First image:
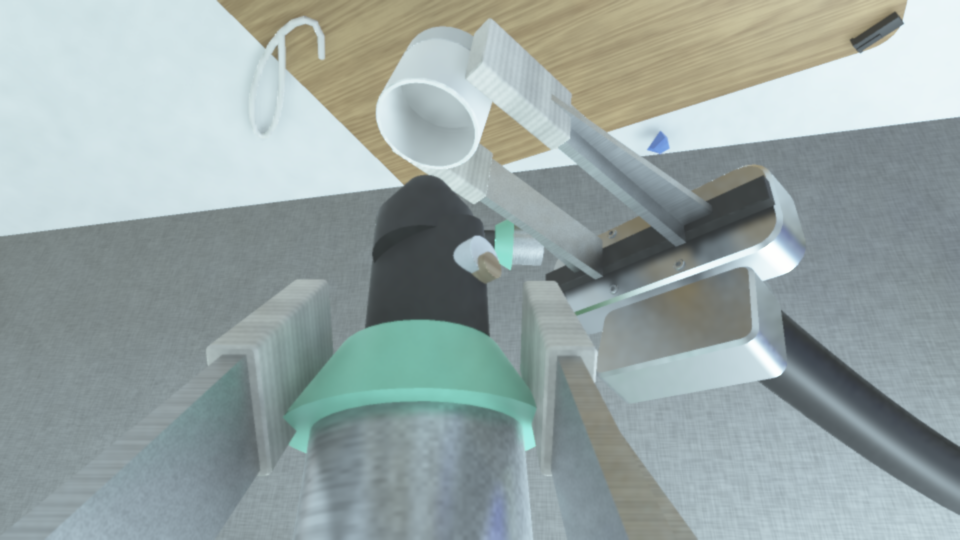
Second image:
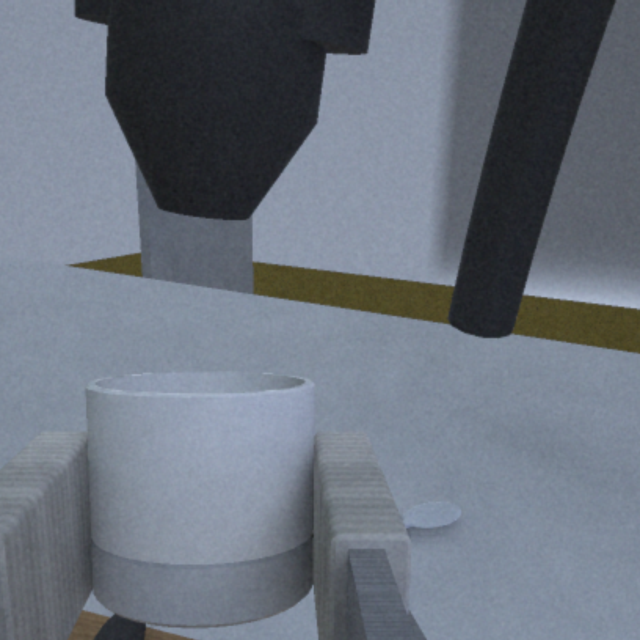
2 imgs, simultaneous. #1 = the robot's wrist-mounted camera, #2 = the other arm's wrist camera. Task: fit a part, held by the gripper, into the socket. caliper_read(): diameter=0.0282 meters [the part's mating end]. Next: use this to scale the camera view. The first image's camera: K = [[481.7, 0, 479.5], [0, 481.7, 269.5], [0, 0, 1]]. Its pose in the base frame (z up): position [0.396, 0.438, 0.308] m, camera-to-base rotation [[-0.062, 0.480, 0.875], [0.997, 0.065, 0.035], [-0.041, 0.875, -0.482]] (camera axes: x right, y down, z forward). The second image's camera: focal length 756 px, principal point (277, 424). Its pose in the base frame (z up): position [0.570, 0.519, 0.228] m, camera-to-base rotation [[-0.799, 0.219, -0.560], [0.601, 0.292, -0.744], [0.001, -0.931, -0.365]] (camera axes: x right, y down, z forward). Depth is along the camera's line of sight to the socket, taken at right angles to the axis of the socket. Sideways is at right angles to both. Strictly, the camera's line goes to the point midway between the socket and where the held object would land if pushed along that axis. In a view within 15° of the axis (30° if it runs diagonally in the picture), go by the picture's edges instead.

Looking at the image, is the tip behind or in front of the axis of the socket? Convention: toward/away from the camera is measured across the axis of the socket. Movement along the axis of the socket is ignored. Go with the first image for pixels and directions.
behind

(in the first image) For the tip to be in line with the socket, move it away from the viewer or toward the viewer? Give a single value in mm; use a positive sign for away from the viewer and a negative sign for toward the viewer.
-1.1

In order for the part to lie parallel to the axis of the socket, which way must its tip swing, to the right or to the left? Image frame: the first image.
right

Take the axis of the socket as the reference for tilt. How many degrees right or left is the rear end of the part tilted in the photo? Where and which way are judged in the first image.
14° right.

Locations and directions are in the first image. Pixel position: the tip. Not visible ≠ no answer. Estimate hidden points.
(427, 190)

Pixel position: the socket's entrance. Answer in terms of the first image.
(427, 127)

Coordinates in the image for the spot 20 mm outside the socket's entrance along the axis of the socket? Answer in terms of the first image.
(409, 167)

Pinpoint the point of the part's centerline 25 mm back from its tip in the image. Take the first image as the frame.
(424, 257)

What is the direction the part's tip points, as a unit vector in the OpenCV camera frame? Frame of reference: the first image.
[-0.04, -0.83, 0.56]

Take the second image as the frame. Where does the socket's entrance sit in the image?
(201, 381)

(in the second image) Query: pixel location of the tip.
(203, 212)

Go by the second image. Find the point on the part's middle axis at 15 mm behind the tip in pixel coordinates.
(213, 96)

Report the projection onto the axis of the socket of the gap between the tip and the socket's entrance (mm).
24.4

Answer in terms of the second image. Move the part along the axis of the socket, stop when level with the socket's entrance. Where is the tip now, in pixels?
(206, 386)

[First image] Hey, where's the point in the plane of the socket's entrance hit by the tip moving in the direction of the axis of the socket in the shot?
(446, 139)
